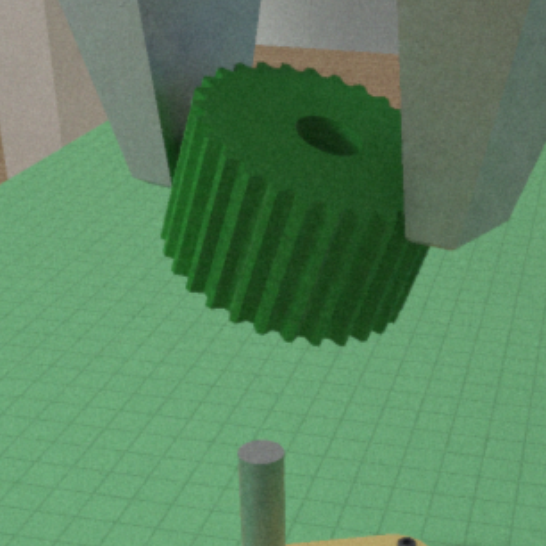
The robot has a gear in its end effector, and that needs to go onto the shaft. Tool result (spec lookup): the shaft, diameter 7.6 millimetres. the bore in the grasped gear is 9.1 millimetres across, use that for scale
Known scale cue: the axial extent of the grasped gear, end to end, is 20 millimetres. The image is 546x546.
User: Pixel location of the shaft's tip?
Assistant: (261, 451)
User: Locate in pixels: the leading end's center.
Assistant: (286, 261)
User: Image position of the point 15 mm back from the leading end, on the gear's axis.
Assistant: (317, 171)
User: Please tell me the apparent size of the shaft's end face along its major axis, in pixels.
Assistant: 47
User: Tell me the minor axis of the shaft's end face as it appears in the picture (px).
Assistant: 24
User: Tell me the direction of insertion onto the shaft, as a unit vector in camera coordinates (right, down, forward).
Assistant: [-0.03, 0.85, 0.52]
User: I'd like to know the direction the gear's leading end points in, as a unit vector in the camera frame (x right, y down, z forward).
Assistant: [-0.32, 0.67, 0.66]
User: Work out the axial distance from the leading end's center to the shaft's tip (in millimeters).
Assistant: 35
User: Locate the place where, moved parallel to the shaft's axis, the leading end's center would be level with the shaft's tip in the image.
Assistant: (289, 473)
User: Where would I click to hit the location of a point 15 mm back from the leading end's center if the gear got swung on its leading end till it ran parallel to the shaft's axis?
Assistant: (284, 155)
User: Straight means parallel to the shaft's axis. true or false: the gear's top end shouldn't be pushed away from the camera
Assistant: false
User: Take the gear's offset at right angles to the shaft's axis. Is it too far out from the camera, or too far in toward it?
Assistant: Too far in toward the camera, 7 mm.
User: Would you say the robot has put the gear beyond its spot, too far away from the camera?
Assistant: No
